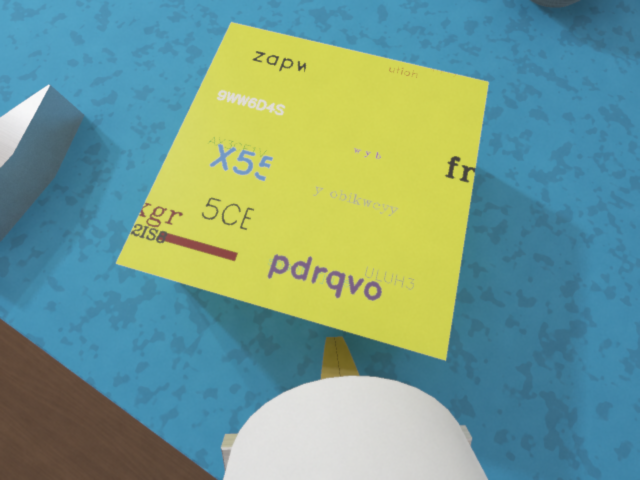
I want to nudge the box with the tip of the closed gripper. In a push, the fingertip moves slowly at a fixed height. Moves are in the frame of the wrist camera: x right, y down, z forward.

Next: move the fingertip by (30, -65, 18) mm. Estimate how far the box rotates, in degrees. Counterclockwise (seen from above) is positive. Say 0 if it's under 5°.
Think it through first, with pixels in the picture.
The push goes from (334, 342) to (379, 232).
In the picture, it goes mostly up.
The center of mass is at (320, 189). Projected to the push's height, it's at (319, 205).
The push's line passes right of the center of mass.
Pushing up, right of the center of mass, turns it counterclockwise.
Answer: 27

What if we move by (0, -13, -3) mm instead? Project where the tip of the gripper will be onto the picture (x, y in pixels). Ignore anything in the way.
(334, 322)

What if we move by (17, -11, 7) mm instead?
(361, 320)

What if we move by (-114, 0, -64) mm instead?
(26, 404)
